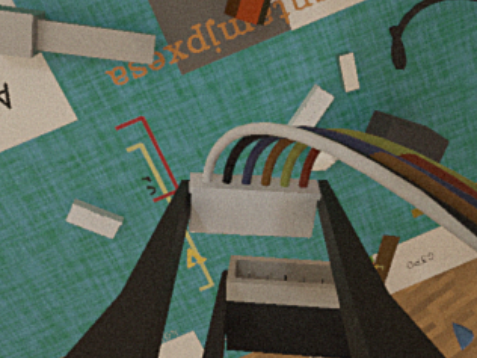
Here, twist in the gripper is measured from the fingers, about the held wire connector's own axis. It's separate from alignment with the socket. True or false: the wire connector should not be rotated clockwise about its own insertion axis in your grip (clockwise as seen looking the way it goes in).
False

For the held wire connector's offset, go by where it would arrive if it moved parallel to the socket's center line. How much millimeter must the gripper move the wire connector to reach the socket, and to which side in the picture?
15.3 mm to the right

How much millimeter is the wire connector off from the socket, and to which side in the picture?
15.3 mm to the left

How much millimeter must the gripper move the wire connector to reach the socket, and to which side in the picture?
15.3 mm to the right

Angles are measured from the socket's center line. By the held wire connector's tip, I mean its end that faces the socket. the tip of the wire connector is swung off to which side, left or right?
left

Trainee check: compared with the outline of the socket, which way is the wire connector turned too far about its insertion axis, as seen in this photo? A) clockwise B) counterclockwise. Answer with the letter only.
B

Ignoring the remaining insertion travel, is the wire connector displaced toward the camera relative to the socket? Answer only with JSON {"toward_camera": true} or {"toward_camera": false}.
{"toward_camera": false}

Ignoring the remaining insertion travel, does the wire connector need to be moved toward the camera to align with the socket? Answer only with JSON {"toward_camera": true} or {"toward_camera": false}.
{"toward_camera": true}

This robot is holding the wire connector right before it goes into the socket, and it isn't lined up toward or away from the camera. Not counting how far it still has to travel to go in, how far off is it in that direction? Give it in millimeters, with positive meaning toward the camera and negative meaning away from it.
-1.5 mm
